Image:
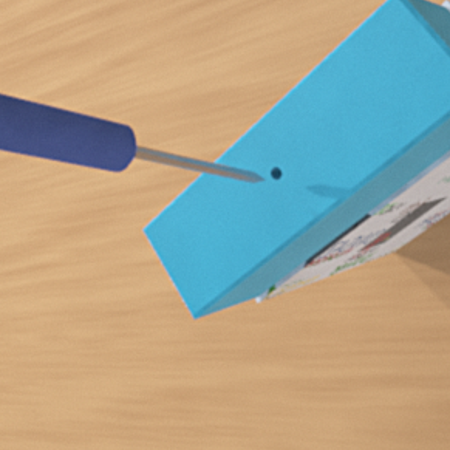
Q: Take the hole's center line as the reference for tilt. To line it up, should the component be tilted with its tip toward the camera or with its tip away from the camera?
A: Tilt it 9° with its tip away from the camera.

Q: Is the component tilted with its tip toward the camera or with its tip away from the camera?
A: It's tilted 9° with its tip toward the camera.

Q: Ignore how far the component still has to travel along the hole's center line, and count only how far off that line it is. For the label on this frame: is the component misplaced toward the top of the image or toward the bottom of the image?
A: Bottom

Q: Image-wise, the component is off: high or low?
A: Low

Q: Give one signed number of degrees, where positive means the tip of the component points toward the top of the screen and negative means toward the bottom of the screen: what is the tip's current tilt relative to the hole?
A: -13

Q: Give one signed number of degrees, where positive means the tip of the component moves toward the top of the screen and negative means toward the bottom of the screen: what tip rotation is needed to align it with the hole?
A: 13
